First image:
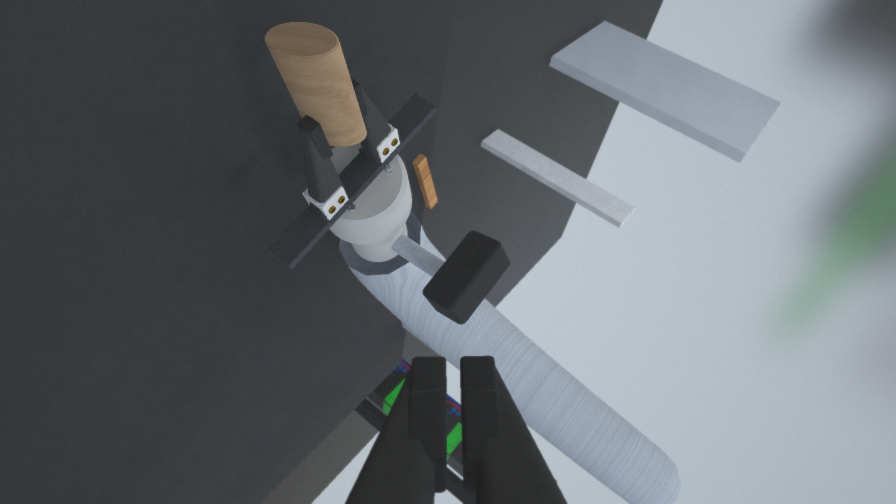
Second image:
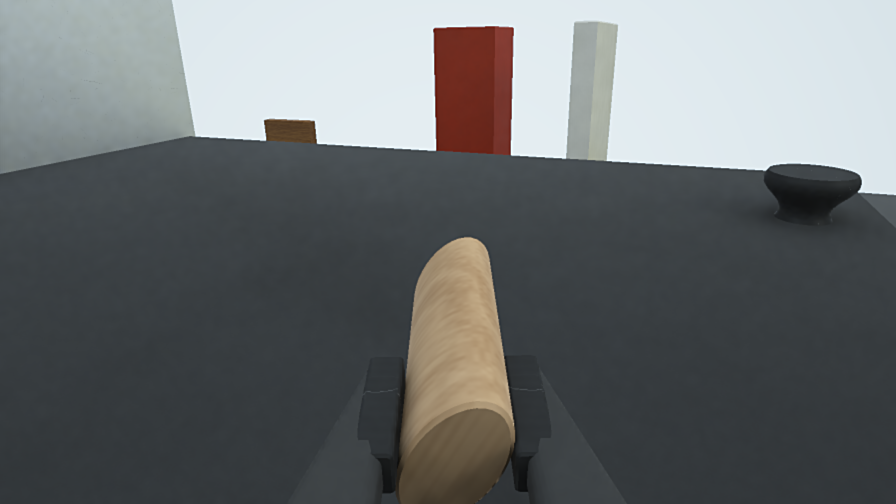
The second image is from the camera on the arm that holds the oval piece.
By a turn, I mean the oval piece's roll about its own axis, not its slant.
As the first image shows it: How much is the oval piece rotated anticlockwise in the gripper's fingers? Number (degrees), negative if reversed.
27
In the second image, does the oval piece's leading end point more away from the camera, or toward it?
away
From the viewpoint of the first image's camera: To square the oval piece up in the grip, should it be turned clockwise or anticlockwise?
clockwise
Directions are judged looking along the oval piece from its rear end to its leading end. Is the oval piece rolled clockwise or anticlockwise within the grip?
clockwise
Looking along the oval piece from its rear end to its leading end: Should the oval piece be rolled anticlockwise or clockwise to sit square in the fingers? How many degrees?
27° anticlockwise
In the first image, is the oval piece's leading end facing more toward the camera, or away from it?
toward
